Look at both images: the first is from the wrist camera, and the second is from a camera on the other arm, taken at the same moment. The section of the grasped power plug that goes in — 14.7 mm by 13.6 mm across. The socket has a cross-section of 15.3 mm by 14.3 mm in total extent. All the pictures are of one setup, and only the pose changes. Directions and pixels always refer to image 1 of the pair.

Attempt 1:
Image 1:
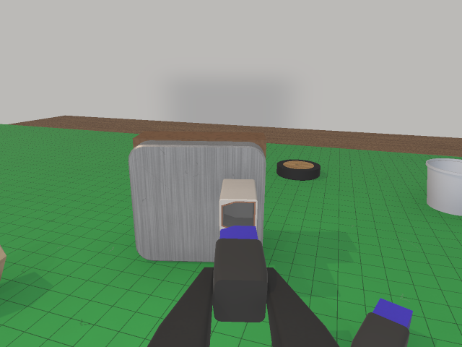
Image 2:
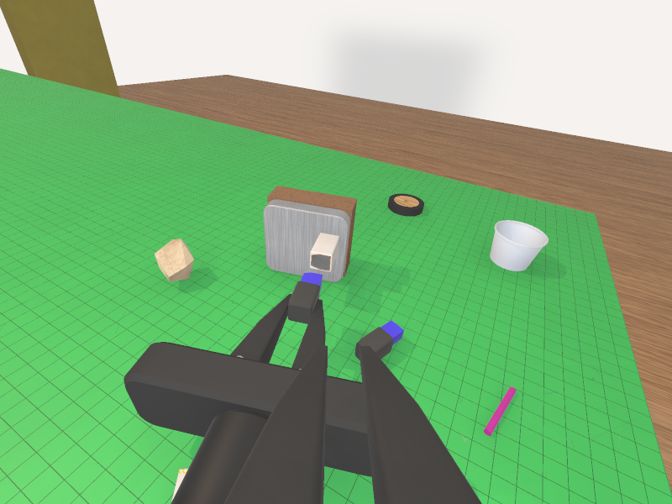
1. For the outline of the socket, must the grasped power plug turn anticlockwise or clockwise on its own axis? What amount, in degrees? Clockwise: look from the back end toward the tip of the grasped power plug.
Anticlockwise, 1.6°

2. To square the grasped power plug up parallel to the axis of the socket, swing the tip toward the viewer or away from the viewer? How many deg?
Toward, 0.1°

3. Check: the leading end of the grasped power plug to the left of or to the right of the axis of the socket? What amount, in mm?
0.0 mm

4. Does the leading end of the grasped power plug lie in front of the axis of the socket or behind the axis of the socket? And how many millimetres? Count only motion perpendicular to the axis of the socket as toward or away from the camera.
Behind, 0.1 mm

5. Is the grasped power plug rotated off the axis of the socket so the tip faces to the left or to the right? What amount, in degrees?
Left, 2.1°

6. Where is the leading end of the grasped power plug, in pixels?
(237, 240)

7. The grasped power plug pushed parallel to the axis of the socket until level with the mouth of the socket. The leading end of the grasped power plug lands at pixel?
(238, 216)

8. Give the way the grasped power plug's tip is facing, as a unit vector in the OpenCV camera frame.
[0.00, -0.29, 0.96]

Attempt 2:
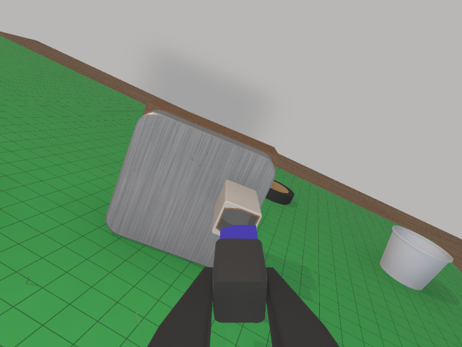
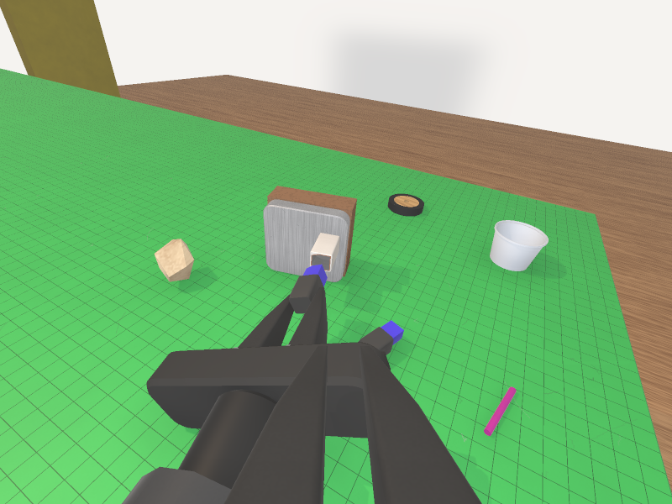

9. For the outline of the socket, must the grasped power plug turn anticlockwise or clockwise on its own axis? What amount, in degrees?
Clockwise, 22.2°

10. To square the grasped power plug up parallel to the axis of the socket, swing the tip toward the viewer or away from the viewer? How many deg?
Away, 1.3°

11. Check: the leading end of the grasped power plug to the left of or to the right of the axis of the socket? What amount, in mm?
Right, 0.2 mm

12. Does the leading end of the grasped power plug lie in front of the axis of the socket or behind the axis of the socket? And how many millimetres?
Behind, 0.1 mm

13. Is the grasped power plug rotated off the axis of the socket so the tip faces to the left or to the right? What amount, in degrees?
Right, 0.6°

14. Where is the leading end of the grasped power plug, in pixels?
(237, 239)

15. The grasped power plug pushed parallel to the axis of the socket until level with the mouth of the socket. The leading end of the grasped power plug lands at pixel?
(237, 224)

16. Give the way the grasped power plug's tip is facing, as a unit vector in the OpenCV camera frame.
[0.00, -0.32, 0.95]
